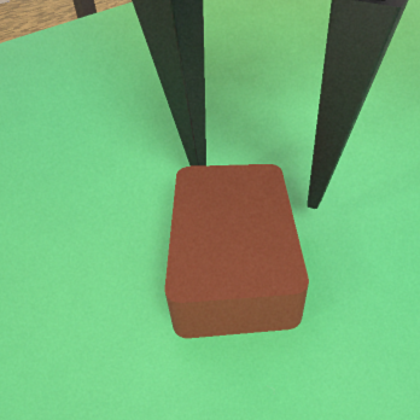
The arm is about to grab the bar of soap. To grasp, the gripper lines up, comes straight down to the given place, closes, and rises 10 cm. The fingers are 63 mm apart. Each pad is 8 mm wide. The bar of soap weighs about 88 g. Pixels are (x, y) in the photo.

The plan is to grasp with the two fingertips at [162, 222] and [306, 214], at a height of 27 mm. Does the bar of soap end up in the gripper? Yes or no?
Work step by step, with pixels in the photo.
Way in: clear.
Between the pads: nothing. They close 2 mm short of it.
Answer: No
